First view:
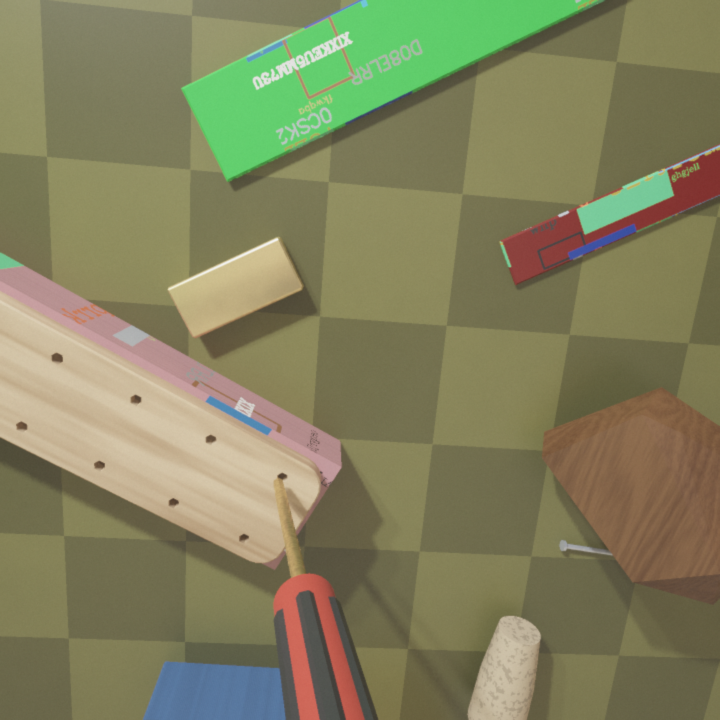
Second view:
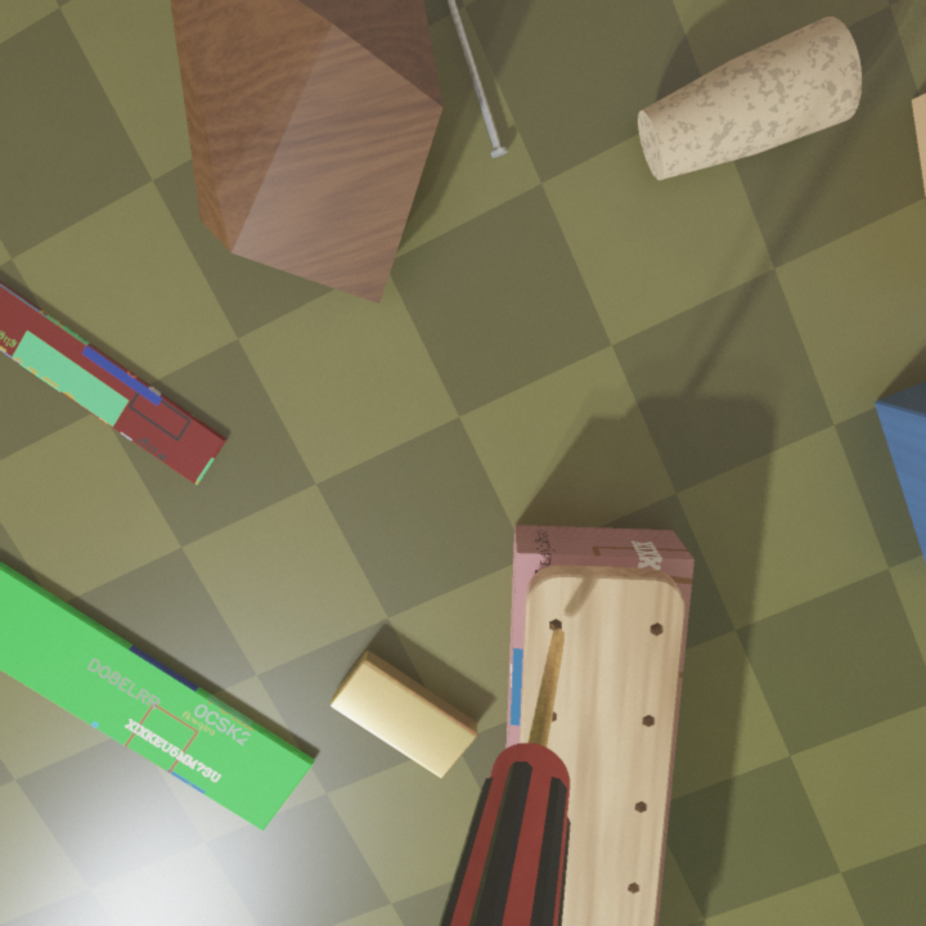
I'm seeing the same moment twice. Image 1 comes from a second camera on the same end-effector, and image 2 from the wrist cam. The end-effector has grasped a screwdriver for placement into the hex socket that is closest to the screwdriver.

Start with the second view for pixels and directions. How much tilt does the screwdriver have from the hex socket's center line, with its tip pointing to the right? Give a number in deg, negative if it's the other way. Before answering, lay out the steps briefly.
Tip at (558, 634)
50 mm back along its center line: (540, 730)
If it were straight, that would be at (581, 760)
The difference has a component of 35.1 px to the left
At about 5.51 px/mm, that's 35.1 / 5.51 = 6.4 mm
Its back end leans asin(6.4 / 50) = 7° that way, so its tip points to the right
So: 7
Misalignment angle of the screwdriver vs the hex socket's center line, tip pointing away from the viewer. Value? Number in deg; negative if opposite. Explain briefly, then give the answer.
Tip at (558, 634)
50 mm back along its center line: (540, 730)
If it were straight, that would be at (581, 760)
The difference has a component of 33.0 px toward the viewer
At about 4.88 px/mm, that's 33.0 / 4.88 = 6.8 mm
Its back end leans asin(6.8 / 50) = 8° that way, so its tip points away from the viewer
So: 8
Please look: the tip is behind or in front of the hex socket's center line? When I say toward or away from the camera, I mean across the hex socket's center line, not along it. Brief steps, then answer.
The second view: tip at (558, 634), hex socket at (555, 625)
The first view: tip at (278, 482), hex socket at (282, 477)
Let g be the gap along the axis, d the offset away from the second view's camera, and s the offset to the right in the second view
s ≈ 0.4 mm
In the second view it looks 2.4 mm out along the axis: 0.44 g + 0.9 d = 2.4
In the first view it looks 1.6 mm out along the axis: 0.44 g - 0.13 d + 0.89 s = 1.6
Solving: g = 3.2 mm, d = 1.1 mm
So: behind
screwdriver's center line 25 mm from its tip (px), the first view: (285, 515)
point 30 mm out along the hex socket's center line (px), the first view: (273, 526)
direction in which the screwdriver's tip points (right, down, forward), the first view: [-0.22, -0.16, 0.96]
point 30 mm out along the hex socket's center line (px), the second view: (566, 688)
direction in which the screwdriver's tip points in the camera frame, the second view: [0.20, -0.12, 0.97]
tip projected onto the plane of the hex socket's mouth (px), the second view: (557, 628)
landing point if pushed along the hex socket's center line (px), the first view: (278, 477)
